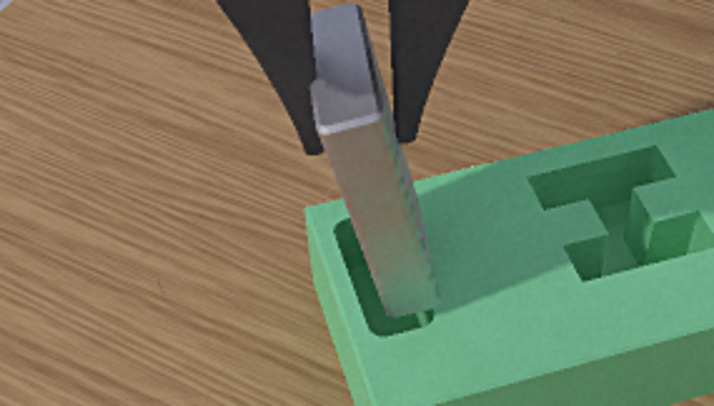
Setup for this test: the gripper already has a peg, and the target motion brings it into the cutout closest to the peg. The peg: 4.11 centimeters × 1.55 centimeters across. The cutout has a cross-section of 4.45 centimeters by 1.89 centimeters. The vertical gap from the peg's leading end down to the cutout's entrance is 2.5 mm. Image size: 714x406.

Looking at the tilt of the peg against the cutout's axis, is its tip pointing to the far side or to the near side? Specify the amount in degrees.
Far side, 2°
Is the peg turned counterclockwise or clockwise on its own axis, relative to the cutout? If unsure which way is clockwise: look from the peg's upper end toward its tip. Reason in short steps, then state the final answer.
Across its tip, its midline runs from (381, 262) to (425, 251)
Matched to the cutout, that would run from (381, 265) to (425, 249)
So it's rolled about 8° clockwise
Answer: Clockwise
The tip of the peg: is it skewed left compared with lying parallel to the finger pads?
No
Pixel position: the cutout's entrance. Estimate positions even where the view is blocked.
(382, 271)
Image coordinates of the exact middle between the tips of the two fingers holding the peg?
(359, 142)
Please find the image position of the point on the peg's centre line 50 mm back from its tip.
(364, 138)
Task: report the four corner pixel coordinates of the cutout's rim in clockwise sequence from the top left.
(329, 223), (391, 207), (438, 323), (372, 340)
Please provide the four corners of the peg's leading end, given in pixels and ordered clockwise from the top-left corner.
(371, 211), (414, 200), (437, 306), (391, 317)
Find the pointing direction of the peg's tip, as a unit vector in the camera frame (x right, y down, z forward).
[0.21, 0.59, 0.78]
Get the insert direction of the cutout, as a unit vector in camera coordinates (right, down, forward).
[0.03, 0.63, 0.77]
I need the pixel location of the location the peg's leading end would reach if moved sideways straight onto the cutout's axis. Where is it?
(382, 265)
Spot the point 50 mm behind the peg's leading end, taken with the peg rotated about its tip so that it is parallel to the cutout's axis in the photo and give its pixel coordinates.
(399, 129)
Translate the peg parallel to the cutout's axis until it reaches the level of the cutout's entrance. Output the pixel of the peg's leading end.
(403, 263)
